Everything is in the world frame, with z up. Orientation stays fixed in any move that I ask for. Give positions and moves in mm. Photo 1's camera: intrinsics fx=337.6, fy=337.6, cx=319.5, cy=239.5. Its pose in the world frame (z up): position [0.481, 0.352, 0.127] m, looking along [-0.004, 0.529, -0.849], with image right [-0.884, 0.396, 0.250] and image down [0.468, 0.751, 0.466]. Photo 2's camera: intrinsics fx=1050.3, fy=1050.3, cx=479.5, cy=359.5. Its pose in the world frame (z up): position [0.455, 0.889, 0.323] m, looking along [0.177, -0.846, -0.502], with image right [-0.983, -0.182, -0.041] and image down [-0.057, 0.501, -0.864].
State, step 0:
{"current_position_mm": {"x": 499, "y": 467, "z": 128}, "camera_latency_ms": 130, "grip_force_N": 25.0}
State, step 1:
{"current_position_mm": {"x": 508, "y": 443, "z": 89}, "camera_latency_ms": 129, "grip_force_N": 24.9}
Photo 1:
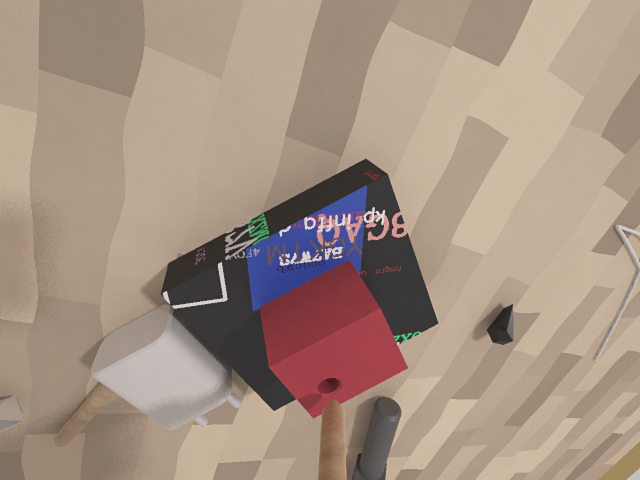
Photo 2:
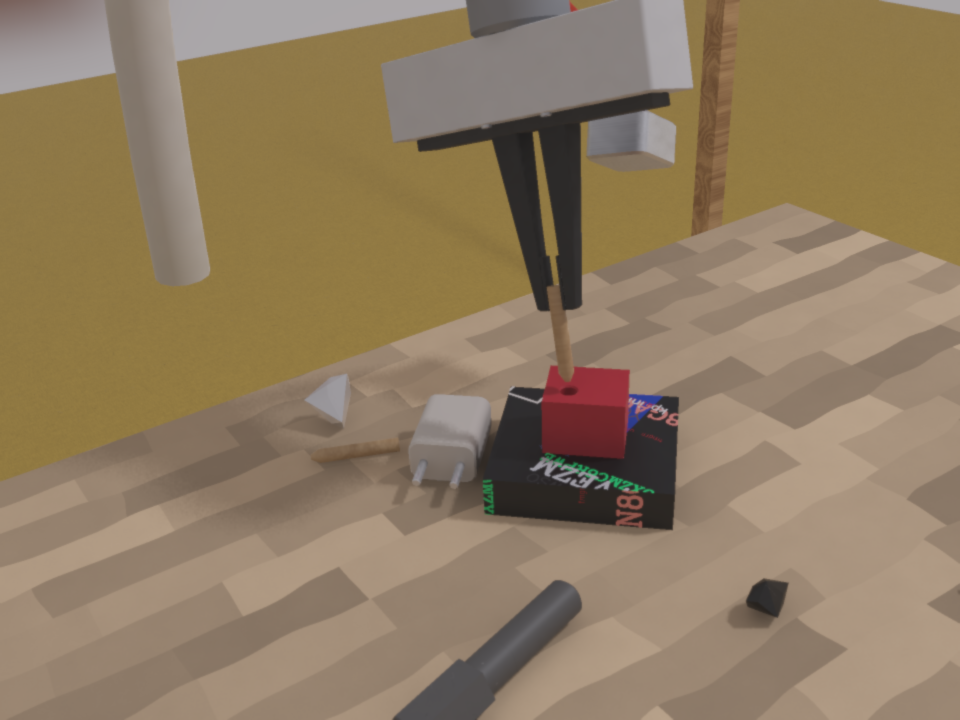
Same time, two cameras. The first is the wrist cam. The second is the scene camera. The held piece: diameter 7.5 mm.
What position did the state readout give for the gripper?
{"x": 508, "y": 443, "z": 89}
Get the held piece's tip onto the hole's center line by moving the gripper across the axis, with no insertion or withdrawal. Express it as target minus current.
{"x": 0, "y": -1, "z": 0}
